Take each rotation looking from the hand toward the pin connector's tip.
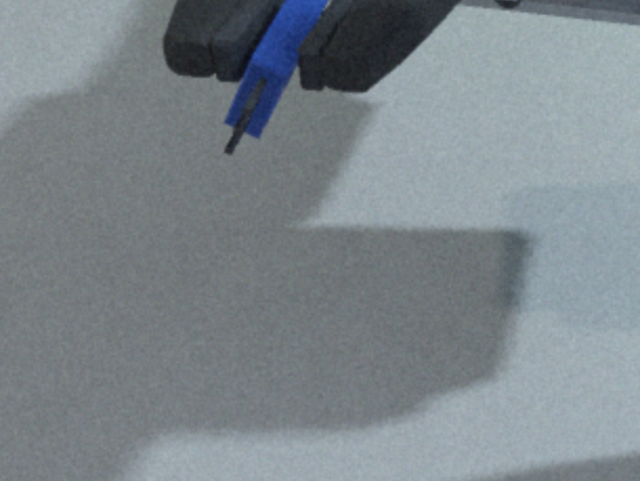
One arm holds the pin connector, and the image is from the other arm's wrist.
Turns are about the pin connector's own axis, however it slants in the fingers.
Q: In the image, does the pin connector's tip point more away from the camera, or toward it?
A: toward
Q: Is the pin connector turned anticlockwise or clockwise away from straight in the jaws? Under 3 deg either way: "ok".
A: anticlockwise
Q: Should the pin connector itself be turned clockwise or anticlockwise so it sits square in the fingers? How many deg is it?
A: clockwise, 26 deg
